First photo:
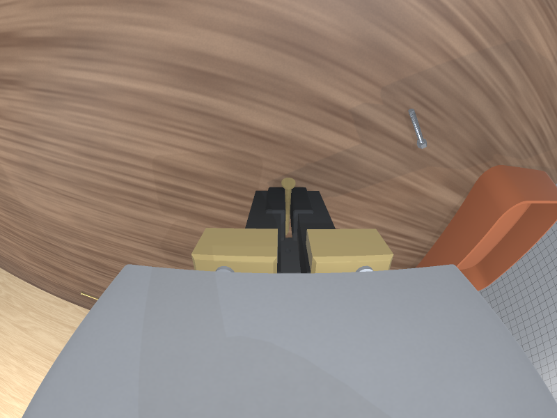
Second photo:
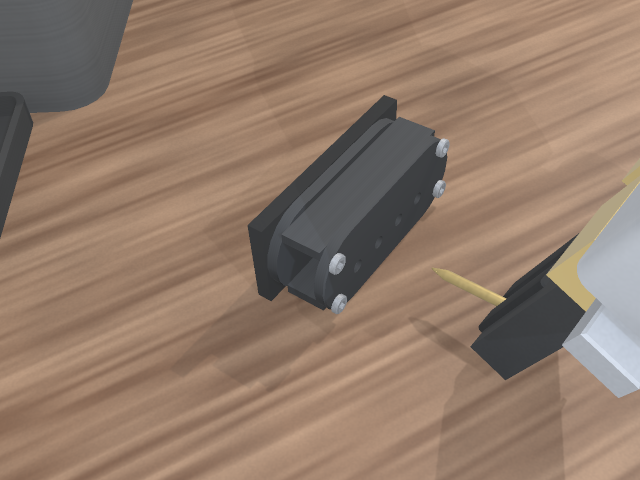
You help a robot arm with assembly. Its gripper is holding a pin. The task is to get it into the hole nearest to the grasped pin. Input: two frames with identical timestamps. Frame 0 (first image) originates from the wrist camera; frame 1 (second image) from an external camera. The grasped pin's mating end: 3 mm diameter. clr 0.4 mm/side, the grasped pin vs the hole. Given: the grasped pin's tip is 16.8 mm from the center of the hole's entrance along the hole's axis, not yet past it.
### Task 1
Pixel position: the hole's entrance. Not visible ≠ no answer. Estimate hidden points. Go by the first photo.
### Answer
(287, 250)

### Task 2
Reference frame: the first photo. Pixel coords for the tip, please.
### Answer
(286, 235)

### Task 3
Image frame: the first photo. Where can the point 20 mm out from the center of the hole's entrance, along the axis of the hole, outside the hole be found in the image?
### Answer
(286, 233)

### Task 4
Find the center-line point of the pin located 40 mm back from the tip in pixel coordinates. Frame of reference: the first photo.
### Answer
(288, 189)

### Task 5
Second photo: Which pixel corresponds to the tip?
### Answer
(431, 268)

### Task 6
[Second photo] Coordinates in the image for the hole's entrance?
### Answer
(378, 242)

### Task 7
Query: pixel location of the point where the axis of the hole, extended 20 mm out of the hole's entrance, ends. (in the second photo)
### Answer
(441, 271)

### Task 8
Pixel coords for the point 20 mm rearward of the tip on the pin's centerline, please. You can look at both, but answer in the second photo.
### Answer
(496, 300)

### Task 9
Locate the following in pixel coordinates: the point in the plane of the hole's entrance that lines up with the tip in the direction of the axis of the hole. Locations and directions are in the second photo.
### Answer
(379, 243)

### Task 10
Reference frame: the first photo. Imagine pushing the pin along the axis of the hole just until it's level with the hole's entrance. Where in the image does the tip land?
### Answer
(287, 249)

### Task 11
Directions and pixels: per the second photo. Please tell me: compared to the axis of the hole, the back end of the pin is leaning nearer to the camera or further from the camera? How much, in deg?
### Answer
Nearer, 5 degrees

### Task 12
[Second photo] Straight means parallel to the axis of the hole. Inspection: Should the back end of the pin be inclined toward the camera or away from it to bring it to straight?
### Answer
The back end should be inclined 5° away from the camera.

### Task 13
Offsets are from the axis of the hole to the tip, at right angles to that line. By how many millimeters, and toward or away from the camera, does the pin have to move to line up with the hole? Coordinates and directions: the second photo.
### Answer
1.1 mm toward the camera.

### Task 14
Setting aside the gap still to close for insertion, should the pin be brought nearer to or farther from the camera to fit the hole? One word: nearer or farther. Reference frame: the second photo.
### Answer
nearer
